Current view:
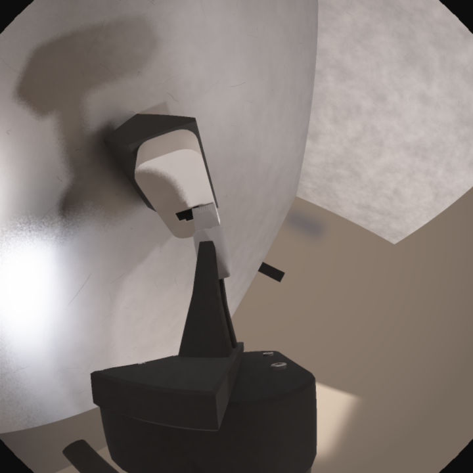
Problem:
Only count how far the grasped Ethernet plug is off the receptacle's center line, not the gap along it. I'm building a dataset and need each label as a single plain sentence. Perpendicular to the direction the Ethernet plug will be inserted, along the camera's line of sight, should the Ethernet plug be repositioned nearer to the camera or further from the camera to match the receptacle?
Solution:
It should be repositioned further from the camera.

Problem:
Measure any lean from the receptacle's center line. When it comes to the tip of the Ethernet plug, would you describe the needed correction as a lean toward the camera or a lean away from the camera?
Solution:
Away

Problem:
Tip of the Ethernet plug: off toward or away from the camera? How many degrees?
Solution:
Toward, 3°

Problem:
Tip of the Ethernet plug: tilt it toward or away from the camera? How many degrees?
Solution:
Away, 3°

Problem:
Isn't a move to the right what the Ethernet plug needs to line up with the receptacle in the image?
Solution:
No

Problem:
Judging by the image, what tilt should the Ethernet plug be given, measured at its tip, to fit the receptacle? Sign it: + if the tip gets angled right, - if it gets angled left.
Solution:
-2°

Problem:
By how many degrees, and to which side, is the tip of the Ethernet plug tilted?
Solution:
2° to the right
